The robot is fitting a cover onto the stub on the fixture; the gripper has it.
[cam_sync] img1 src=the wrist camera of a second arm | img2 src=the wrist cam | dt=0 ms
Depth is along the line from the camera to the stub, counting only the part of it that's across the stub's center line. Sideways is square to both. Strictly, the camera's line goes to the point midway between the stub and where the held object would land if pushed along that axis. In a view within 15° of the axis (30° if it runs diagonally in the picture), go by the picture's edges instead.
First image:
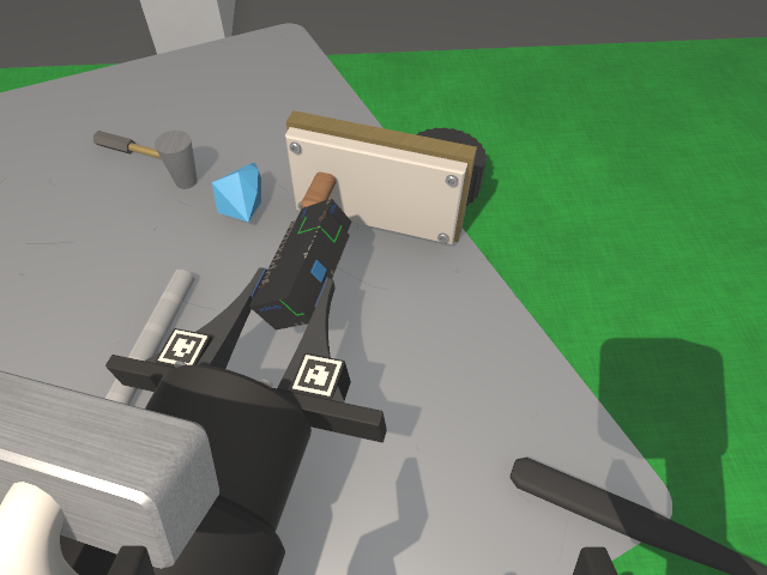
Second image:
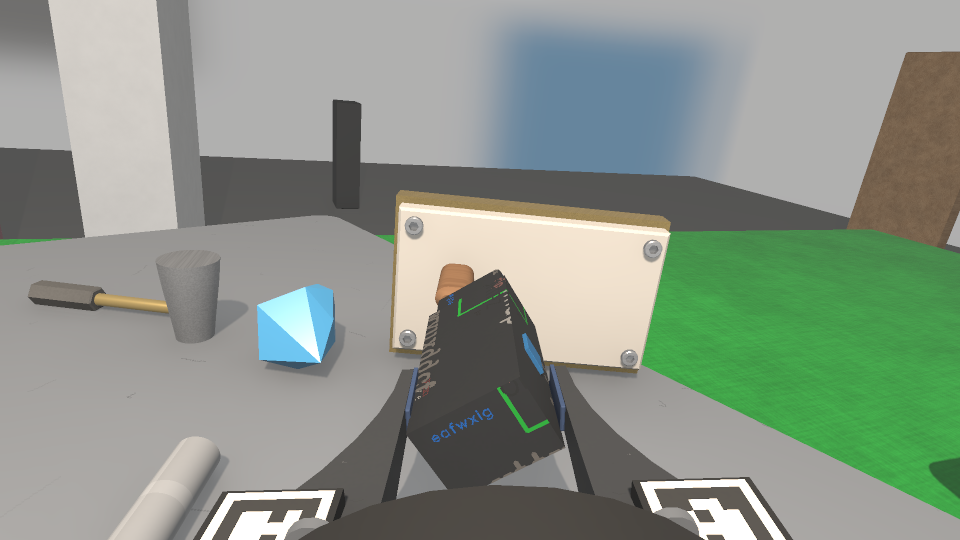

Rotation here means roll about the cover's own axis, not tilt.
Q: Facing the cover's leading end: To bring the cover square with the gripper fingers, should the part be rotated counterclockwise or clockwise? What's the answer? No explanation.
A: Counterclockwise
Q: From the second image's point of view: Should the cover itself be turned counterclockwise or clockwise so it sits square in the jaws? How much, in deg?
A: 29° clockwise
